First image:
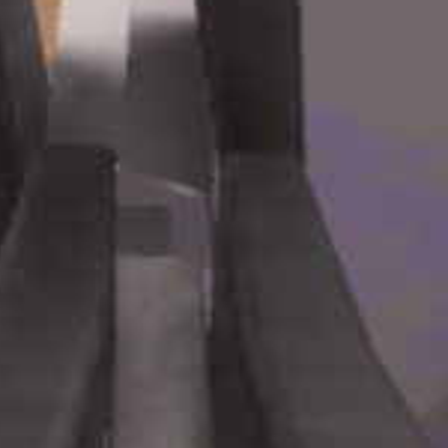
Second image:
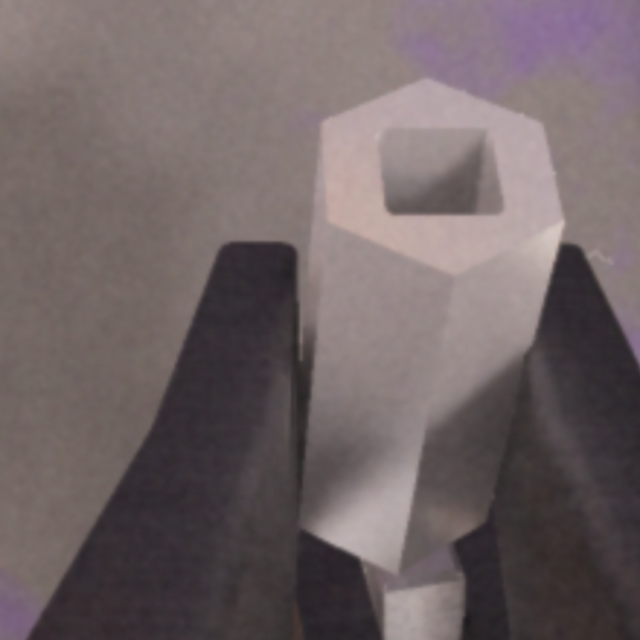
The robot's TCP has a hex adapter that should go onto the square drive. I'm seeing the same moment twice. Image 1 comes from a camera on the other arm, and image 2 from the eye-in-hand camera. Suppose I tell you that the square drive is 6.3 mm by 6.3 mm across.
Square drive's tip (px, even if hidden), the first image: (154, 290)
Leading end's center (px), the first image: (128, 236)
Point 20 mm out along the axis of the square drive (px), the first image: (150, 157)
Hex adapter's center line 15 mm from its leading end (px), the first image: (135, 101)
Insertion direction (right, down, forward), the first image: [0.00, 0.33, -0.95]
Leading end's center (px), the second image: (387, 478)
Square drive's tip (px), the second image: (413, 548)
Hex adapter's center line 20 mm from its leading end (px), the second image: (416, 305)
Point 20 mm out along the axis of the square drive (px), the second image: (414, 328)
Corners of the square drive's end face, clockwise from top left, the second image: (370, 529), (439, 518), (457, 569), (385, 581)
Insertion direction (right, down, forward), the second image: [0.01, 0.90, 0.44]
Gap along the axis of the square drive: 0.0072 m
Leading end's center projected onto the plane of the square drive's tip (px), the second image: (388, 553)
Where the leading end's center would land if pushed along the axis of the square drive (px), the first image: (128, 289)
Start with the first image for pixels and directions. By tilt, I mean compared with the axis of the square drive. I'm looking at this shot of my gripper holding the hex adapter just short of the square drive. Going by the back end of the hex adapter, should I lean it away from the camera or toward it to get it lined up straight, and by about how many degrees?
Away from the camera, 17°
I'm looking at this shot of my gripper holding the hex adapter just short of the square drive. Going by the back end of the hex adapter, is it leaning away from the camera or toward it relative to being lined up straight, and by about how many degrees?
Toward the camera, 17°
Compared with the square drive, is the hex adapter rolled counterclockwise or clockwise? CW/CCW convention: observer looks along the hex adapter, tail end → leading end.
Clockwise
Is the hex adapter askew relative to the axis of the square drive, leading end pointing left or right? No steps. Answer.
Left
